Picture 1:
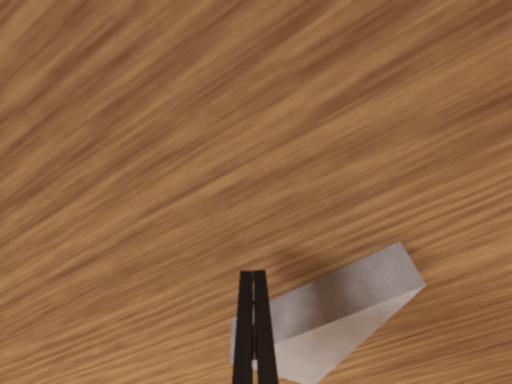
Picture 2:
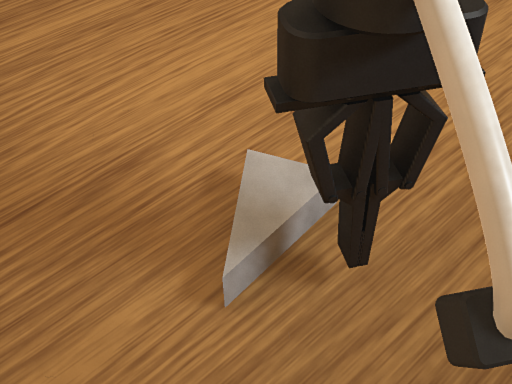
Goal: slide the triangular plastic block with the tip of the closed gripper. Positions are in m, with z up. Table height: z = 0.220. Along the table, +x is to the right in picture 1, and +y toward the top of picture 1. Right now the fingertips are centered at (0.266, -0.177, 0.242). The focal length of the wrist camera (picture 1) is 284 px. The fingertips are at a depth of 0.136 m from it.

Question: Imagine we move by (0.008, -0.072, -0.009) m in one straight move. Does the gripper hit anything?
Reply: Yes
